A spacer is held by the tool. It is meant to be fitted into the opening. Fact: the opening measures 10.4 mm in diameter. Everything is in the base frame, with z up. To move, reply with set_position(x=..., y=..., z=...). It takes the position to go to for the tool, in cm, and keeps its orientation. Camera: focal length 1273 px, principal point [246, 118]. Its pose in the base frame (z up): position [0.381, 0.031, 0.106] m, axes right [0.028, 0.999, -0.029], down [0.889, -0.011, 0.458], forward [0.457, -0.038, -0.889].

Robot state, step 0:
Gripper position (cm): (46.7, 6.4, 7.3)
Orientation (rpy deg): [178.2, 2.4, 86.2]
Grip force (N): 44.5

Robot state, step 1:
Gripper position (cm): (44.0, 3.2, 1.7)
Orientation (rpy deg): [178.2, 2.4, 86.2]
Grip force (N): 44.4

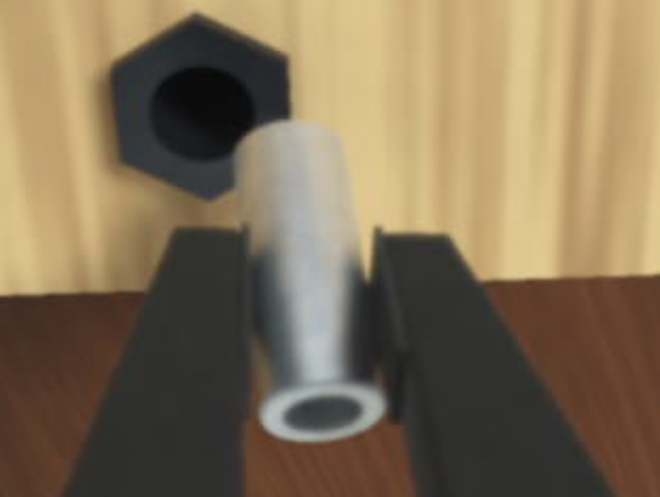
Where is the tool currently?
(44.0, 3.2, 1.7)
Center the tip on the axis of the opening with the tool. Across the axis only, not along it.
set_position(x=43.9, y=2.4, z=1.7)
